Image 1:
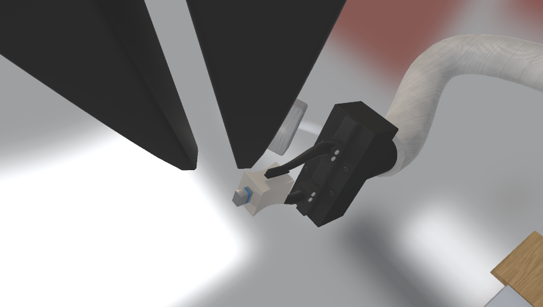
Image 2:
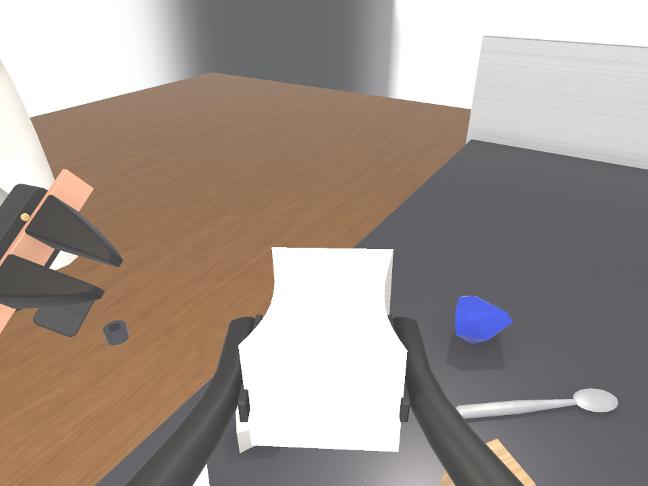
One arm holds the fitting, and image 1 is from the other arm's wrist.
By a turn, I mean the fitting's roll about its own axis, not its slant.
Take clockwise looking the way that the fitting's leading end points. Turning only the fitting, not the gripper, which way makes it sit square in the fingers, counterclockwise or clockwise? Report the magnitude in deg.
Clockwise, 1°

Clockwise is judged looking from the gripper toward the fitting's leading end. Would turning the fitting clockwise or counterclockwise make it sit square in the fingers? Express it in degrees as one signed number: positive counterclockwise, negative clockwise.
-1
